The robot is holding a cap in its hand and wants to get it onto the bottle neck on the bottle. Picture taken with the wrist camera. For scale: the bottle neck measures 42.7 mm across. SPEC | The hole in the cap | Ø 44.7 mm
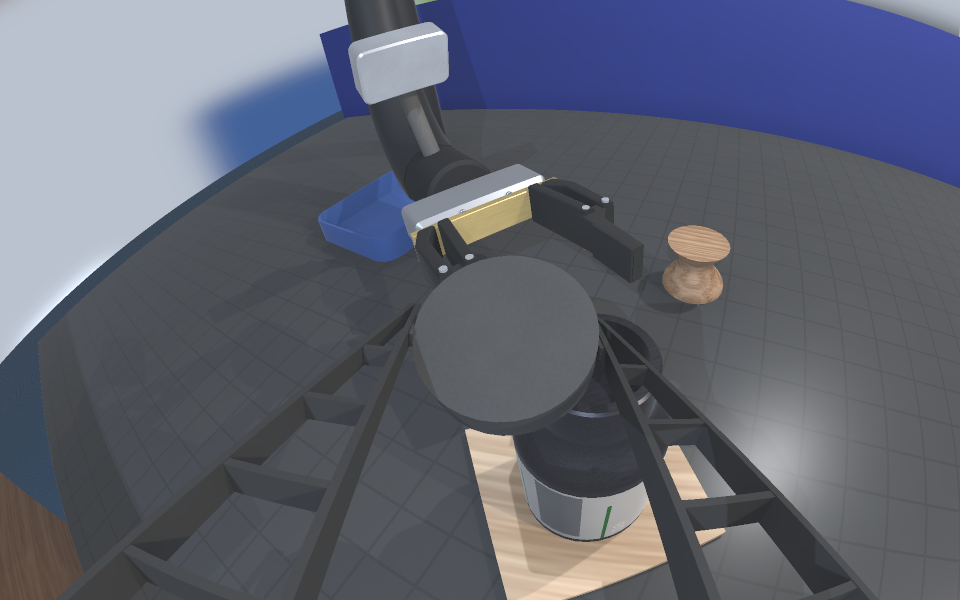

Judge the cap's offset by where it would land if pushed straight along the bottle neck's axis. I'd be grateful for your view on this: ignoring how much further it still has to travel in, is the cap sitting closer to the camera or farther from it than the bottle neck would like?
closer

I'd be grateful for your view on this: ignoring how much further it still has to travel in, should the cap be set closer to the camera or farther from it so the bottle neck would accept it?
farther

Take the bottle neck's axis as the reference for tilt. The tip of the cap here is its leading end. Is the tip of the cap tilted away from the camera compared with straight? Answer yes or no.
yes

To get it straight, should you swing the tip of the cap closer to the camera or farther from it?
closer

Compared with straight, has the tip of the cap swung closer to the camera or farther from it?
farther

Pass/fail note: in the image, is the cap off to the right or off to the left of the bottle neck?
Off to the left
